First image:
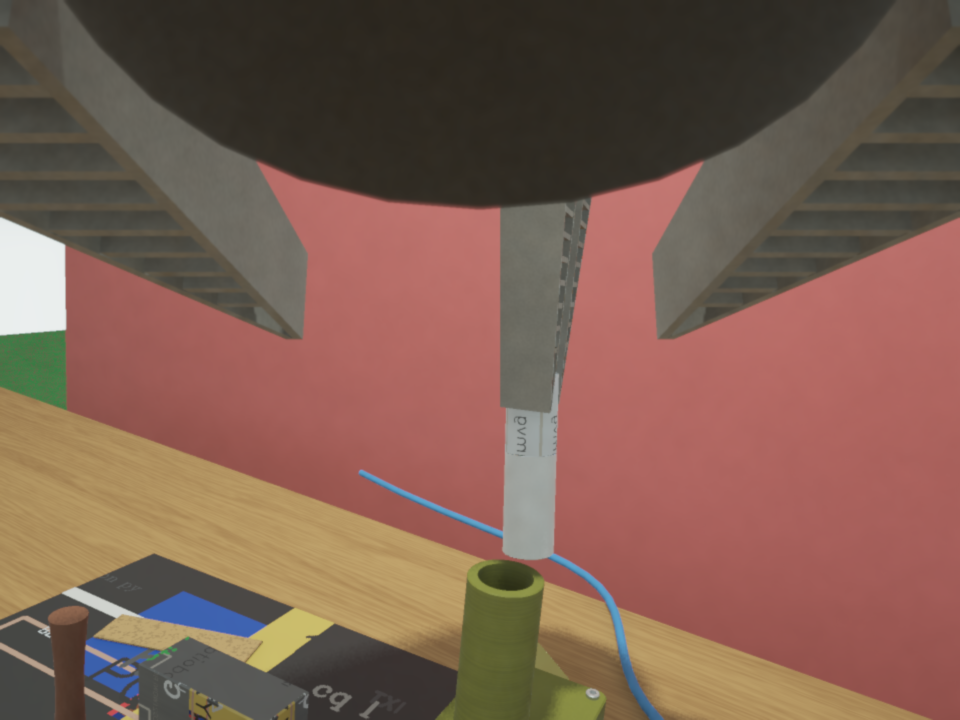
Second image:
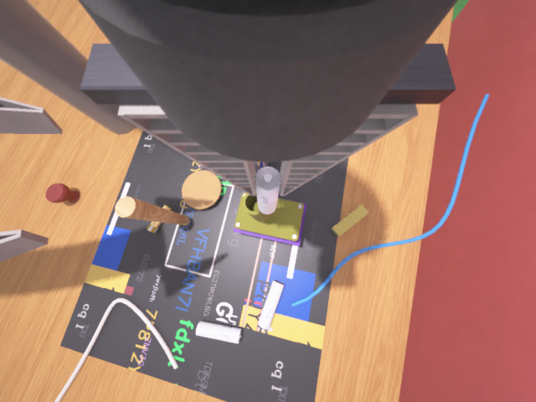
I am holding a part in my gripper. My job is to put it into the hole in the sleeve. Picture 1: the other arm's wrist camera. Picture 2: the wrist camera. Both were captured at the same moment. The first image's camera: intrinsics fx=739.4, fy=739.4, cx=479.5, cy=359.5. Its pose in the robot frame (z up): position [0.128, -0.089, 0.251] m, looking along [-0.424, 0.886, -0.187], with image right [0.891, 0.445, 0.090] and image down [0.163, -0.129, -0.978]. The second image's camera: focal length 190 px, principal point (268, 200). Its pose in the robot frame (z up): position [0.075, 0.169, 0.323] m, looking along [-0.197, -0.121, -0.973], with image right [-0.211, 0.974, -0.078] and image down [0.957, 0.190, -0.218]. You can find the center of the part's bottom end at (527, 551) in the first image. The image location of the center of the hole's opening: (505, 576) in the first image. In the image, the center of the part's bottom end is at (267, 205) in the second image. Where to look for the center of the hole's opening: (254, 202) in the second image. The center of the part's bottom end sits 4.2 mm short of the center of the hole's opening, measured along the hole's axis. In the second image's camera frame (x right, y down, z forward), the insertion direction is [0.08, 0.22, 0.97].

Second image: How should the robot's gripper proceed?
Swing the part's top 5.2 degrees left and 5.4 degrees toward the bottom of the picture, pivoting on its tip. Shift the part 13.7 mm left and 4.8 mm toward the top of the picture. Then slide it straight in.
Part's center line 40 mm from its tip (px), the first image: (530, 442)
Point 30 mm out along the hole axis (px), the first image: (514, 494)
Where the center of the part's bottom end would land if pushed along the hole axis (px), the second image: (267, 206)
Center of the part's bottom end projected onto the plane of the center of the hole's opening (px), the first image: (526, 562)

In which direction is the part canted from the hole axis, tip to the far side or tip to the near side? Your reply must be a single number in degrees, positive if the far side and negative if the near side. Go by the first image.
-6.0
